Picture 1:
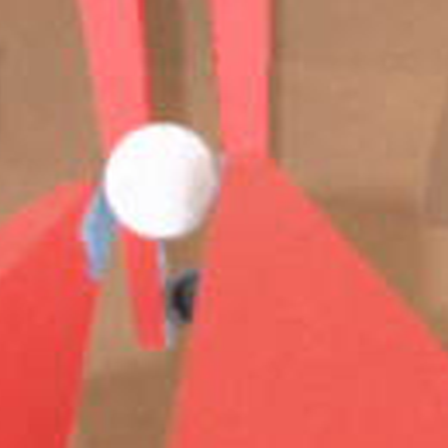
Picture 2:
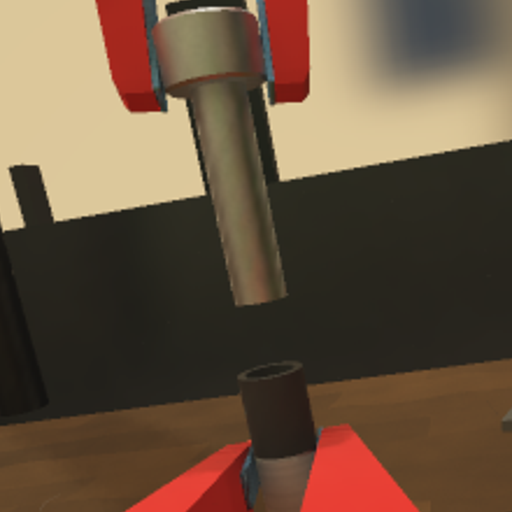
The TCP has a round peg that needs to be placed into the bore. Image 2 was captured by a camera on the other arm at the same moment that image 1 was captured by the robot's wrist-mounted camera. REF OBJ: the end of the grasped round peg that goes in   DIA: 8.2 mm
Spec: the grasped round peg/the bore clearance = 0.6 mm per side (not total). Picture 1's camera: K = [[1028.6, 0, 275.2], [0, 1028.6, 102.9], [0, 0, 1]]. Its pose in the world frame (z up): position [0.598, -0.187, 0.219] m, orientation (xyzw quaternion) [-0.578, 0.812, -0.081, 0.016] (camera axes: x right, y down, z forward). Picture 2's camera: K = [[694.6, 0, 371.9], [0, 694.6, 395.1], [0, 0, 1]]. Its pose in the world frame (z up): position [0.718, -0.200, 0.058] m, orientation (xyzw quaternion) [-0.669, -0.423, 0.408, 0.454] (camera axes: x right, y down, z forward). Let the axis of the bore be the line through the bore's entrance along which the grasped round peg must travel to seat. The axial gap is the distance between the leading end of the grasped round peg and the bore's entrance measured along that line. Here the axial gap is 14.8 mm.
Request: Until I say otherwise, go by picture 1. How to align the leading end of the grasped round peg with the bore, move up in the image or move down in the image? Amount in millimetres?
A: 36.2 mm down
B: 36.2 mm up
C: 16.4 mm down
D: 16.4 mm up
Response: C
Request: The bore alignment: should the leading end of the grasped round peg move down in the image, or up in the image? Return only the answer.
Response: Down
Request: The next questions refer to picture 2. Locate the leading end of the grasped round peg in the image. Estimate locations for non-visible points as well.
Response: [261, 300]
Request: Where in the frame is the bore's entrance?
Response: [269, 370]
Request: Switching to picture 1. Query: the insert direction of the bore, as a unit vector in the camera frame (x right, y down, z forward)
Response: [-0.07, 0.16, 0.99]
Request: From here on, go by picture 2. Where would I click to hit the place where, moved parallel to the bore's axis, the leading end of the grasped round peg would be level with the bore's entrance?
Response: [280, 390]
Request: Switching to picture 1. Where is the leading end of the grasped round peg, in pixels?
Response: [171, 200]
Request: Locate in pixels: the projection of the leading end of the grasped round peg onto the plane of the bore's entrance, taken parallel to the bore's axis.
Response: [174, 206]
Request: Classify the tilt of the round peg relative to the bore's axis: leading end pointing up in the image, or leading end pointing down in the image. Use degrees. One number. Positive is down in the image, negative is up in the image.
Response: 0
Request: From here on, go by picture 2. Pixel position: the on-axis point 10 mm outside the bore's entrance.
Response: [258, 317]
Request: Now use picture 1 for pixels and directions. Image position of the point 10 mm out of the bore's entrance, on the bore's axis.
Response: [197, 300]
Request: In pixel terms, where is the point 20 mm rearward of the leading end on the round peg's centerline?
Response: [166, 191]
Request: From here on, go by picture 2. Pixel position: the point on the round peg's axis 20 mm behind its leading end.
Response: [233, 166]
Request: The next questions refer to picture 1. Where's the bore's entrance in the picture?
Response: [197, 299]
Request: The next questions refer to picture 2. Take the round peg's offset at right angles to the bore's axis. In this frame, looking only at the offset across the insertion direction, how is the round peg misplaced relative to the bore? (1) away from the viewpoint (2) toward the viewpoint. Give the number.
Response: 2
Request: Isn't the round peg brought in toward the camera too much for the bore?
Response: Yes
